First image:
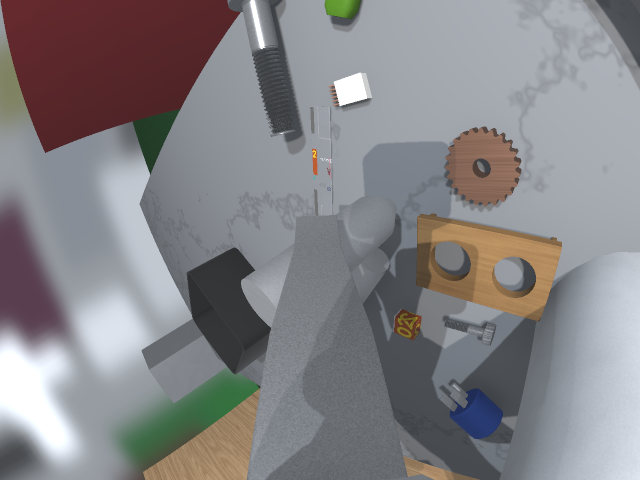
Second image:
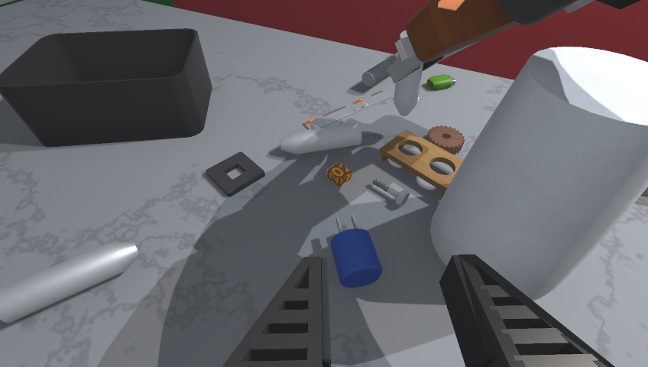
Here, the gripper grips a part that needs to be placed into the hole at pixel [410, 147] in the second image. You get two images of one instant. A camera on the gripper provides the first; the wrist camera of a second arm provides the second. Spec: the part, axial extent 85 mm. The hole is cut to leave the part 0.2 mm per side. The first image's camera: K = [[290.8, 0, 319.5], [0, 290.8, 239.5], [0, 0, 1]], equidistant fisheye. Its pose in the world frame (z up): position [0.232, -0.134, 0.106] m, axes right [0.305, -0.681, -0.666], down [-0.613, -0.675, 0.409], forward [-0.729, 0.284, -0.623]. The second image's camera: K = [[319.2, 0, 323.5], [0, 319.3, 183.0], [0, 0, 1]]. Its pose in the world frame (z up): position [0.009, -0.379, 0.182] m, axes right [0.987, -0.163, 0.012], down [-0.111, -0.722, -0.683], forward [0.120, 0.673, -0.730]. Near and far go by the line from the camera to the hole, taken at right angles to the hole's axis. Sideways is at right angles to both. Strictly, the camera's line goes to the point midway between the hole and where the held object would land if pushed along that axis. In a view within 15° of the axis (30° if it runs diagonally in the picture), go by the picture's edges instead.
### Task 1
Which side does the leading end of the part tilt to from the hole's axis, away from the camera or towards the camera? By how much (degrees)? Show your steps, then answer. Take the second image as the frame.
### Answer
If it were straight, the part would be seen about 57° from end-on
It's seen about 53° from end-on
Its rear end leans 57 - 53 = 4° towards the camera, so its leading end points away from the camera
=> Away, 4°

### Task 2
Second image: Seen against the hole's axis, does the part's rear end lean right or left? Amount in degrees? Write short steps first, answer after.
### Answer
Leading end at (403, 113)
30 mm back along its center line: (407, 89)
If it were straight, that would be at (409, 88)
The difference has a component of 2.3 px left
At about 1.0 px/mm, that's 2.3 / 1.0 = 2.3 mm
Its rear end leans asin(2.3 / 30) = 4° that way, so its leading end points right
=> Left, 4°

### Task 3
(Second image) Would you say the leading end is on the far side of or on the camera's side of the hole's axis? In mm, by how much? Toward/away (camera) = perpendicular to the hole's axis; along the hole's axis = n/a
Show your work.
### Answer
The second image: leading end at (403, 113), hole at (410, 147)
The first image: leading end at (388, 206), hole at (450, 261)
Let g be the gap along the axis, d the offset away from the second image's camera, and s the offset to the right in the second image
s ≈ -14.9 mm
In the second image it looks 34.4 mm out along the axis: 0.78 g + 0.62 d + 0.02 s = 34.4
In the first image it looks -4.8 mm out along the axis: 0.57 g - 0.49 d - 0.66 s = -4.8
Solving: g = 10.8 mm, d = 42.4 mm
=> Far side, 42.4 mm

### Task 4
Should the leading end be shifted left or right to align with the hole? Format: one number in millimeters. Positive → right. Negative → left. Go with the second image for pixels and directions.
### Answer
+14.9

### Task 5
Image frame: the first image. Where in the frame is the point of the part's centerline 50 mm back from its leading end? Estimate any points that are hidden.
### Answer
(325, 256)

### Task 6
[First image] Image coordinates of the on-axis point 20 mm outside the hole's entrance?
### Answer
(436, 280)

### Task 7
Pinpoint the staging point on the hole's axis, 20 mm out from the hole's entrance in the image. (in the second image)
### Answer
(414, 131)

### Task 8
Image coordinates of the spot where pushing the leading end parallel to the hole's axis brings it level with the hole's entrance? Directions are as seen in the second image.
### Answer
(402, 121)

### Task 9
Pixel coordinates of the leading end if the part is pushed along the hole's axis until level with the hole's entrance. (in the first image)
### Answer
(397, 200)

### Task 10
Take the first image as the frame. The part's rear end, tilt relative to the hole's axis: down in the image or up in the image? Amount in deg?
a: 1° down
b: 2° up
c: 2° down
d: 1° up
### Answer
c

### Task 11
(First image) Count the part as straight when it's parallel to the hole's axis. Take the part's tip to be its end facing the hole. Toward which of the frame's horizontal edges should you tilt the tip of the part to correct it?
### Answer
Toward the bottom edge
